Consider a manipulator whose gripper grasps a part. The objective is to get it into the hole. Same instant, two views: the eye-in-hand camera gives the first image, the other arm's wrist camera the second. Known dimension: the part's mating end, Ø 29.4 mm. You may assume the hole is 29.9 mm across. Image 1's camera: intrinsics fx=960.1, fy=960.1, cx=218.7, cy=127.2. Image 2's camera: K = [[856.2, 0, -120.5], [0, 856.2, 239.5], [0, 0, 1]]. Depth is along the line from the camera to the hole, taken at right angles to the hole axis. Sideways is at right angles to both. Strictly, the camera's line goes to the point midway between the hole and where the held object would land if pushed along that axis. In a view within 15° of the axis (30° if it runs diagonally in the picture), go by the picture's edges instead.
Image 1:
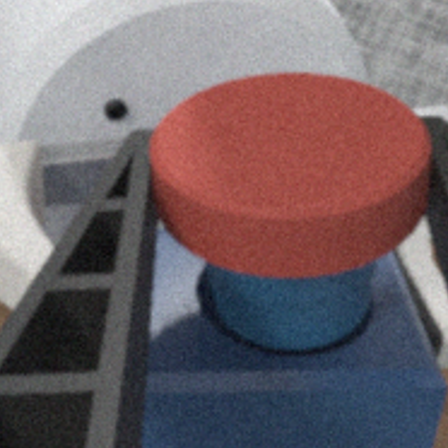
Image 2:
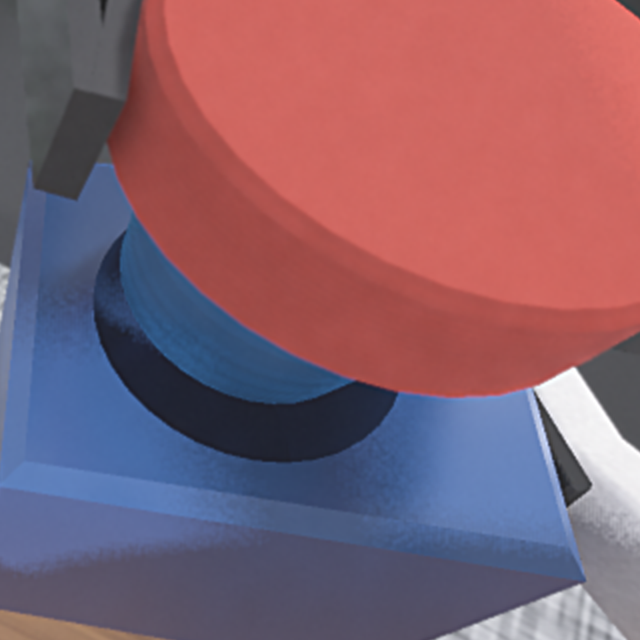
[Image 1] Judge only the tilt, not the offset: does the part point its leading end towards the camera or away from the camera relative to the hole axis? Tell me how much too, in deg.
1.4 degrees away
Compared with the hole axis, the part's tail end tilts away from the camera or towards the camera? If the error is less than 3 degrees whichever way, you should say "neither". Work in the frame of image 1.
neither
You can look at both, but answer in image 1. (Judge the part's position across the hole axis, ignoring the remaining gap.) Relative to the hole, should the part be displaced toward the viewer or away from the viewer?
Away from the viewer
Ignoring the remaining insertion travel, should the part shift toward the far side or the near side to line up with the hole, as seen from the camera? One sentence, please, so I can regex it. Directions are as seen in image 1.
It should shift toward the far side.
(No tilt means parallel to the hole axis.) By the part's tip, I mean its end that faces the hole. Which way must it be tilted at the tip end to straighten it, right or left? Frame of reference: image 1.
left
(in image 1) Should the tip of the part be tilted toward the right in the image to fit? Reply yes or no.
no
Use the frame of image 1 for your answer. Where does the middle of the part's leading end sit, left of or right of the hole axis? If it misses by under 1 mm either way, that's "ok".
Right
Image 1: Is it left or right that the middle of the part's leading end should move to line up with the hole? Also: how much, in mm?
1.2 mm left
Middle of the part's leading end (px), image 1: [291, 296]
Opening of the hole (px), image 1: [284, 293]
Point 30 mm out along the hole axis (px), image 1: [305, 138]
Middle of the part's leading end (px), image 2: [241, 287]
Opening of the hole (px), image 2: [244, 318]
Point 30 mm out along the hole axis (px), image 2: [380, 108]
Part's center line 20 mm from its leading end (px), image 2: [352, 162]
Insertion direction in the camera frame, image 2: [0.02, 0.57, 0.82]
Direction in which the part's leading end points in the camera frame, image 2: [-0.10, 0.55, 0.83]
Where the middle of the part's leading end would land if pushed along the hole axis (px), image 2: [236, 295]
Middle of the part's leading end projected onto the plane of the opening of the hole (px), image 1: [290, 304]
